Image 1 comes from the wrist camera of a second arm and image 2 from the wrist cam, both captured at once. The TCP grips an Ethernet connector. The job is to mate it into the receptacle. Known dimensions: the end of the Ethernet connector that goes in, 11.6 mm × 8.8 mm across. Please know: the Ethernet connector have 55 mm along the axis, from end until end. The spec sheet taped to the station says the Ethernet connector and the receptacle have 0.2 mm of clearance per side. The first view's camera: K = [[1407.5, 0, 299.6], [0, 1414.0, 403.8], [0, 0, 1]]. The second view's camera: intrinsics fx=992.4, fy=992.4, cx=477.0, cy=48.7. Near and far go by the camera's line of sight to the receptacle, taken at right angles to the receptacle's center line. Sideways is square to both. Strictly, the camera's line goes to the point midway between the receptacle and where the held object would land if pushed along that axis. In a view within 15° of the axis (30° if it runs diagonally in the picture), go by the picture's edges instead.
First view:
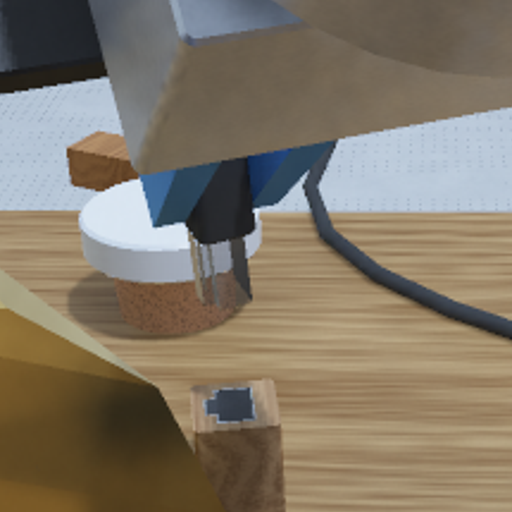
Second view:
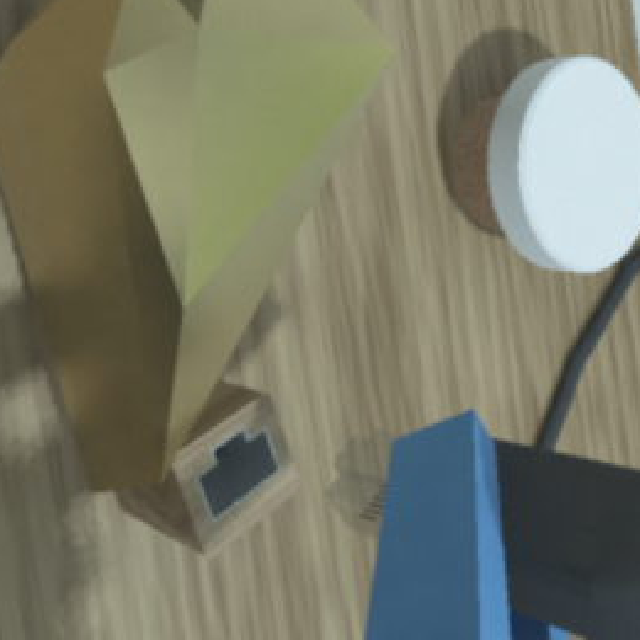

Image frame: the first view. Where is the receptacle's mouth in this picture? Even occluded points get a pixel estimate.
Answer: [234, 405]
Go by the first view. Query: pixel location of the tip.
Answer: [227, 294]
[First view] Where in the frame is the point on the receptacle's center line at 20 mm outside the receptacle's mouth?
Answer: [228, 315]
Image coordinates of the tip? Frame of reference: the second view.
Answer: [362, 477]
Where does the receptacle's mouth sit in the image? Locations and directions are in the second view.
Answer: [239, 473]
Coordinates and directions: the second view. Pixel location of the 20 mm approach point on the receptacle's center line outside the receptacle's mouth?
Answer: [319, 506]
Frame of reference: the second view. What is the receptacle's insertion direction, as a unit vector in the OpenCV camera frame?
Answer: [-0.71, 0.08, 0.70]
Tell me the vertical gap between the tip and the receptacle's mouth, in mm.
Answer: 20.8 mm
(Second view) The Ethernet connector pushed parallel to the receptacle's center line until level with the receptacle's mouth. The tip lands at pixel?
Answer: [278, 447]
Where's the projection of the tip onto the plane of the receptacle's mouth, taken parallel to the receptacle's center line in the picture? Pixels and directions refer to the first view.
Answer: [234, 386]
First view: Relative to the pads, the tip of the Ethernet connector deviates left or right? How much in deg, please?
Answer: right, 3 degrees
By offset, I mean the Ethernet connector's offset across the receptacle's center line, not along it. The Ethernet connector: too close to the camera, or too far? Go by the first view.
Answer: Too far
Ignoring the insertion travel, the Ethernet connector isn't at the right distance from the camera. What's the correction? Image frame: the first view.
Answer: Bring it closer to the camera.
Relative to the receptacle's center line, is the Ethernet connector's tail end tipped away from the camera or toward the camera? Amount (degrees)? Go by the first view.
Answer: toward, 1 degree
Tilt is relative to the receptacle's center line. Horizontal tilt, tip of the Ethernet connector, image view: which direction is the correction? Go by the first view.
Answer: Left
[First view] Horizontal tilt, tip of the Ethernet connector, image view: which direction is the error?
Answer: Right
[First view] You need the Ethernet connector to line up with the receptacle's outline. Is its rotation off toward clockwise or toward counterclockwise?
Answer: It's off toward counterclockwise.
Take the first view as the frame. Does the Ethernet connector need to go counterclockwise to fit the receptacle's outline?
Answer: No
